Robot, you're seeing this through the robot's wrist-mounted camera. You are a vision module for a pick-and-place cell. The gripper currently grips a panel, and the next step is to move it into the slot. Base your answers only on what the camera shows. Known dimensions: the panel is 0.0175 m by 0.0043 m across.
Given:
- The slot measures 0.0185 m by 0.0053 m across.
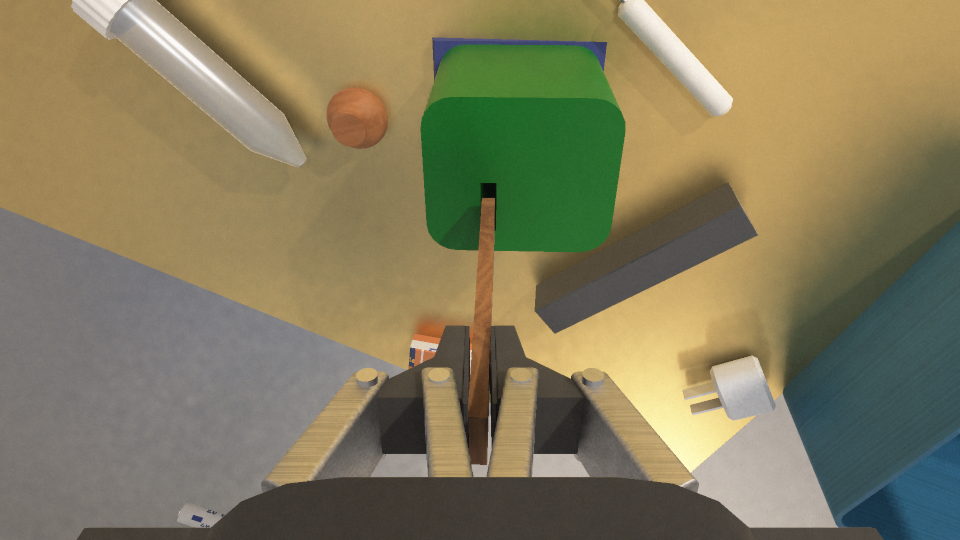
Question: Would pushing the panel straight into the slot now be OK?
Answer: Not yet. Tilt the panel's tail end 4° nearer to the camera, pivoting on its tip. Move the panel 3.0 mm nearer to the camera. Then slide it straight in.
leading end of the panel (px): (488, 219)
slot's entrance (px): (488, 207)
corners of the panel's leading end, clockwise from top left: (482, 197), (494, 197), (494, 240), (482, 240)
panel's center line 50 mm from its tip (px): (483, 321)
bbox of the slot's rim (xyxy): [480, 182, 496, 230]
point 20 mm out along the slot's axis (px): (486, 238)
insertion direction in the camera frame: [0.04, -0.57, 0.82]
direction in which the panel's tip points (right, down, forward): [0.04, -0.62, 0.78]
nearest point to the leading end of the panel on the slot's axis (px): (488, 211)
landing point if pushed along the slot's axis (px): (488, 215)
